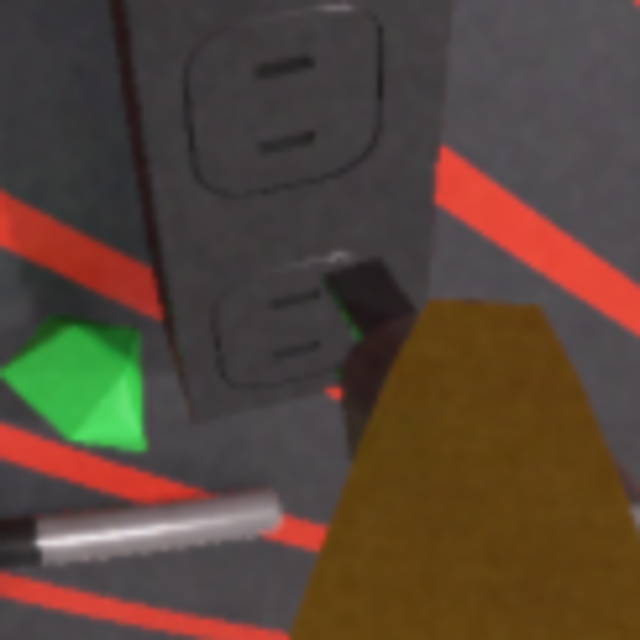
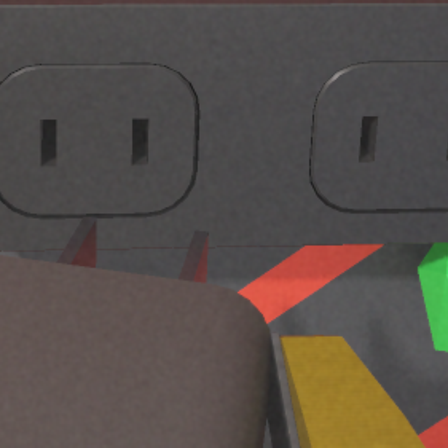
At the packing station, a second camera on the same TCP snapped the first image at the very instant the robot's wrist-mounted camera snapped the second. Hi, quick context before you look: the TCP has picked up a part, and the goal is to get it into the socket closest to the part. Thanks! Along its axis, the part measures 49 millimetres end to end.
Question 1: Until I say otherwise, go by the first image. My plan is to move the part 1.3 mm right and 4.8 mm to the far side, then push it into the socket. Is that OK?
No. That move goes the wrong way. Swing the part's back end 7° left and 15° to the far side, pivoting on its tip. Move the part 1.3 mm right and 4.8 mm to the near side. Then push it straight in.
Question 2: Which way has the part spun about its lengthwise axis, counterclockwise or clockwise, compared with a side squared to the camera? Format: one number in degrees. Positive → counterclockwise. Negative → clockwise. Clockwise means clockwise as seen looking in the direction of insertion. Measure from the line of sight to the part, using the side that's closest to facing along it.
-19
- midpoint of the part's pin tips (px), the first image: (356, 316)
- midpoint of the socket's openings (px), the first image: (285, 106)
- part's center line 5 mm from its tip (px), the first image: (374, 344)
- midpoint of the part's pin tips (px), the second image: (145, 248)
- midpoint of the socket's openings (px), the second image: (94, 142)
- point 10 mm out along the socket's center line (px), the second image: (96, 176)
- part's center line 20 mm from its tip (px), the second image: (101, 350)
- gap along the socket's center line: 26.9 mm
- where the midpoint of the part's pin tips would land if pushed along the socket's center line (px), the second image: (129, 143)
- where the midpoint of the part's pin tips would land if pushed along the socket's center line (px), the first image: (285, 135)
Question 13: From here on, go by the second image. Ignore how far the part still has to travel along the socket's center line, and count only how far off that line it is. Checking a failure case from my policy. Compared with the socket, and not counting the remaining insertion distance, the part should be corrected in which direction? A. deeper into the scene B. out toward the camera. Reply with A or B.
B
